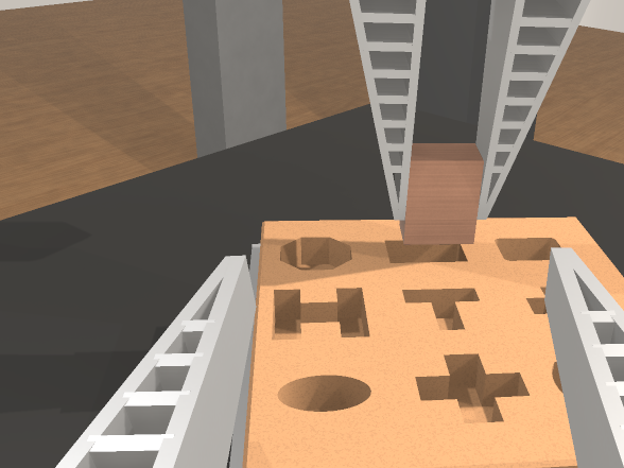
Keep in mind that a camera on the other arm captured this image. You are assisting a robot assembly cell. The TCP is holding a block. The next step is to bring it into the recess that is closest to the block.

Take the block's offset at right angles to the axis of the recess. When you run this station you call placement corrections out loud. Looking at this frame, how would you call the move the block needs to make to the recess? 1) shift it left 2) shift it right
1

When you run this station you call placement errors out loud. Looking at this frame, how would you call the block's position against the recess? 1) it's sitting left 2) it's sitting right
2

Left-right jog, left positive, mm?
4.3 mm

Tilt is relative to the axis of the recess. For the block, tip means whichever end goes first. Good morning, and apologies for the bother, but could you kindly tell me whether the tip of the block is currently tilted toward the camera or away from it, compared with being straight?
Away

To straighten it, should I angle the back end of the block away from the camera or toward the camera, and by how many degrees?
Away from the camera, 3.9 degrees

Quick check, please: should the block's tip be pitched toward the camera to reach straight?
Yes
